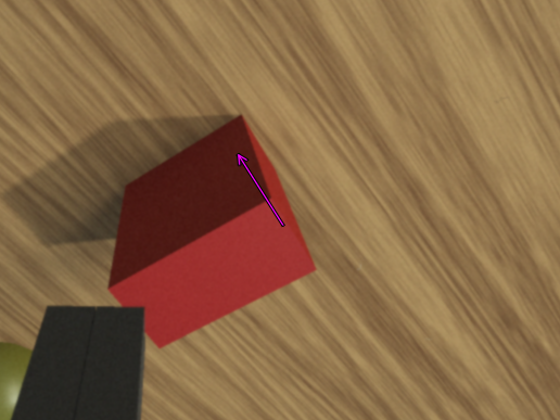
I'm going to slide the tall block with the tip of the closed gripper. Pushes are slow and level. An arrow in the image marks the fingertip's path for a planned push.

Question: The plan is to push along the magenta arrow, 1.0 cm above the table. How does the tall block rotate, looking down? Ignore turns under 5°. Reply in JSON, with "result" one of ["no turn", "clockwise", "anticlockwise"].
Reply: {"result": "anticlockwise"}
